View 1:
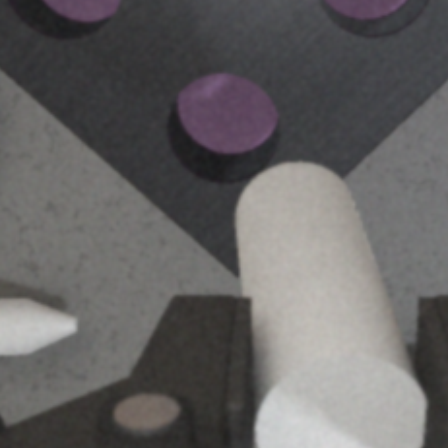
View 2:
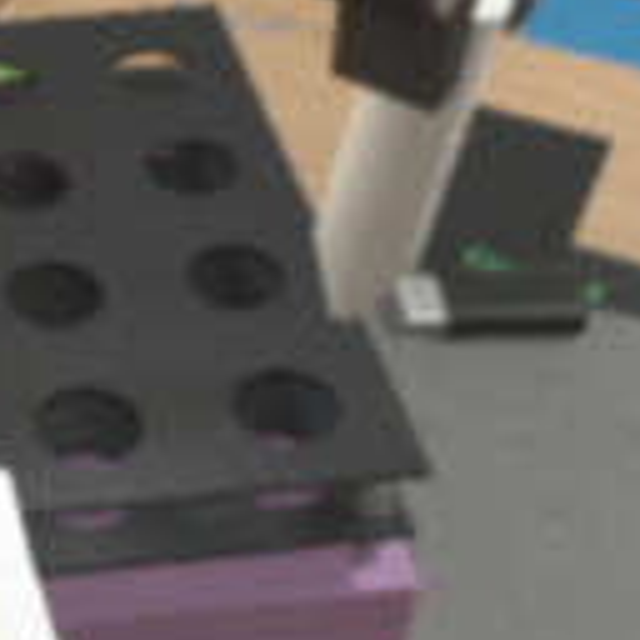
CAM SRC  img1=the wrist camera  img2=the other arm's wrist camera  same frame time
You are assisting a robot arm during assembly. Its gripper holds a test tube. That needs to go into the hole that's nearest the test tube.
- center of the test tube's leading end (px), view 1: x=286, y=176
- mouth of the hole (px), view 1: x=223, y=130
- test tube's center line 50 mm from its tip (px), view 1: x=331, y=374
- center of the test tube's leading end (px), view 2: x=342, y=312
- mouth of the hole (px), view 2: x=285, y=405
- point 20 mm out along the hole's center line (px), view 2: x=301, y=314
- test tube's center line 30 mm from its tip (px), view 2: x=395, y=158
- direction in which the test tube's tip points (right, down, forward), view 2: [-0.10, 0.74, 0.66]
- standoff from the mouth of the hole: 14.8 mm
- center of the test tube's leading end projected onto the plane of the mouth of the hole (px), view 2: x=329, y=379
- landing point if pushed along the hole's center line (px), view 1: x=286, y=146
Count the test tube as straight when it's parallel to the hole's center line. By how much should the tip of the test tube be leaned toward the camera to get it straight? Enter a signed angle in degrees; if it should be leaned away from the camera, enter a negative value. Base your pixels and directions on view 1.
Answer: -4°
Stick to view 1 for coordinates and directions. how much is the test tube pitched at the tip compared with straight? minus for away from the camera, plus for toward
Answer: +4°
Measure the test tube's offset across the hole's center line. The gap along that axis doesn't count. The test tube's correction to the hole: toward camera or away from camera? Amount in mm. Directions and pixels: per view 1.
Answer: Toward camera, 1.5 mm.
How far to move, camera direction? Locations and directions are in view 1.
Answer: 1.5 mm toward the camera.
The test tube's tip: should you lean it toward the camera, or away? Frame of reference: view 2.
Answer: away
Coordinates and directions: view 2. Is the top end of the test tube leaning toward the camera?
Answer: No
